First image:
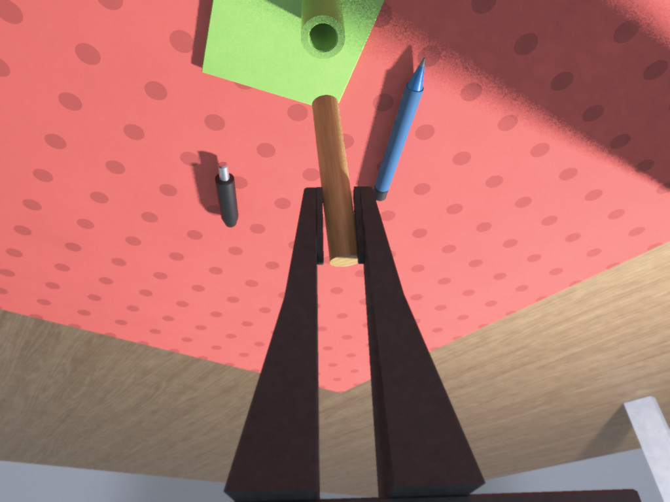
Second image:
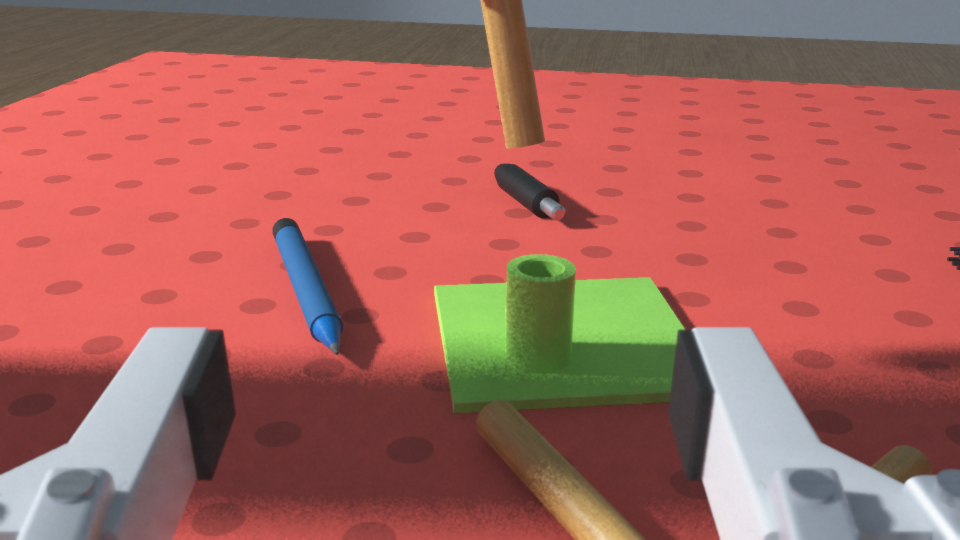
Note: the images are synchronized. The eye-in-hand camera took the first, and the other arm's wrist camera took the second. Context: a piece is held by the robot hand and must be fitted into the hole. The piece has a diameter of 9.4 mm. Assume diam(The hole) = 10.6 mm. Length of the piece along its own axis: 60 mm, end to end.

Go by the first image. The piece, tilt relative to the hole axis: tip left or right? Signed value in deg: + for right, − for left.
-4.7

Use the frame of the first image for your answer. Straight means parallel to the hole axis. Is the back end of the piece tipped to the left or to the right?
right

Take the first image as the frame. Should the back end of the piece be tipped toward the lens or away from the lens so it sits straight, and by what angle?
Toward the lens, 14.3°

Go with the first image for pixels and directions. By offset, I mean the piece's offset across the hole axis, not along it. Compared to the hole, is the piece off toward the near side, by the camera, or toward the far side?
Toward the far side, 8.8 mm.
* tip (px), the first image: [325, 104]
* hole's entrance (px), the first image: [322, 37]
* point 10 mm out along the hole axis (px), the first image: [323, 52]
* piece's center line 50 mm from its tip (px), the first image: [341, 232]
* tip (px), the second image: [525, 144]
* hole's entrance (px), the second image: [541, 267]
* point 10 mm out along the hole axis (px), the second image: [542, 229]
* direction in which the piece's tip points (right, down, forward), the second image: [0.18, 0.96, 0.22]
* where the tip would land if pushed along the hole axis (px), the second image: [522, 255]
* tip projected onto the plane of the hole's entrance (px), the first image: [323, 60]

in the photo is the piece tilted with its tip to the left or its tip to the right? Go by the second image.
right

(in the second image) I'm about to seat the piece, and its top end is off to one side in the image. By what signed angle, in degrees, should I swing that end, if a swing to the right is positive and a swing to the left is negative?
11.3°
